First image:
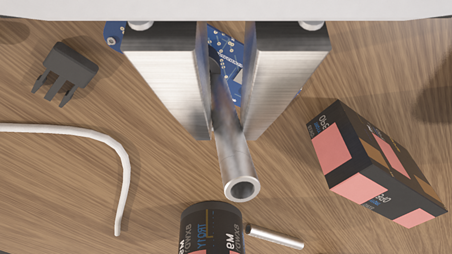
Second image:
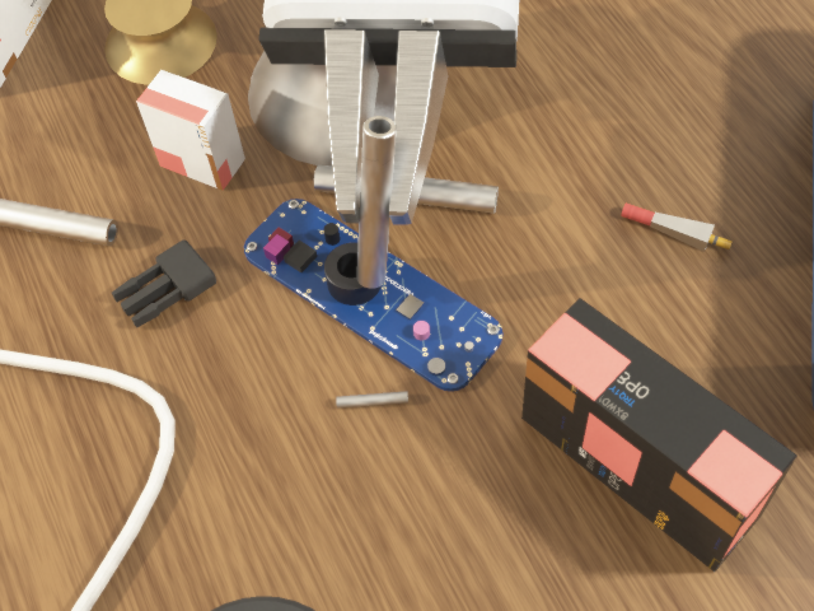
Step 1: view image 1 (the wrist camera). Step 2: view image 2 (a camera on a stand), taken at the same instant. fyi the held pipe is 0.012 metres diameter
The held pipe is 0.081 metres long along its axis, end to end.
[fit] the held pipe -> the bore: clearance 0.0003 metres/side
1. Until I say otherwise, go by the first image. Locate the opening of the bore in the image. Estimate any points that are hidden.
(199, 73)
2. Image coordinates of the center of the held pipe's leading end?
(216, 83)
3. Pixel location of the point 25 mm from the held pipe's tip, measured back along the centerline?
(221, 105)
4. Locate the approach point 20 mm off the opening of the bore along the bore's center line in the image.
(198, 96)
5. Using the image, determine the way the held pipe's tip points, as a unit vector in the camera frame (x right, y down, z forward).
[-0.13, -0.55, 0.82]
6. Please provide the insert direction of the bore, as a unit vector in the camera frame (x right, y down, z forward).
[-0.05, -0.70, 0.72]
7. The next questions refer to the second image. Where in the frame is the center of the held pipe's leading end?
(371, 277)
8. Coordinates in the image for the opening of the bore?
(351, 265)
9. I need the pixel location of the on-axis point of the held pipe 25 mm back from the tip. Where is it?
(373, 235)
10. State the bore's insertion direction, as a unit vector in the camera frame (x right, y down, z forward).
[0.05, 0.52, 0.85]
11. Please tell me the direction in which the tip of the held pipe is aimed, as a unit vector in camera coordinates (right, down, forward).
[-0.06, 0.65, 0.75]
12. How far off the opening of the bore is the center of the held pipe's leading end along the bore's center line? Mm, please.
1 mm
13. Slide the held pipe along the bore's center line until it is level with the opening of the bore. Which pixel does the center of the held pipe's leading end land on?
(371, 279)
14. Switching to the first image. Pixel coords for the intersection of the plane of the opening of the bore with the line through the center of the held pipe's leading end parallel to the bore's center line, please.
(216, 82)
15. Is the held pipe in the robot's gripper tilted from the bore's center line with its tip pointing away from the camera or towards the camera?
Away
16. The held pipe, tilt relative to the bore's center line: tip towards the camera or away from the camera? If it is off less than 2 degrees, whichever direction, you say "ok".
Away
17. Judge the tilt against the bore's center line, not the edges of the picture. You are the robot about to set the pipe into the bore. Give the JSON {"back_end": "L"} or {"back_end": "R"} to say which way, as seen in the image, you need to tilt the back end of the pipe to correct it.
{"back_end": "L"}
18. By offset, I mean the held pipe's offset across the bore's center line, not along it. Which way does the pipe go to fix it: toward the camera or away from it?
Toward the camera, 6 mm.
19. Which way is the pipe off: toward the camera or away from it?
Away from the camera, 6 mm.
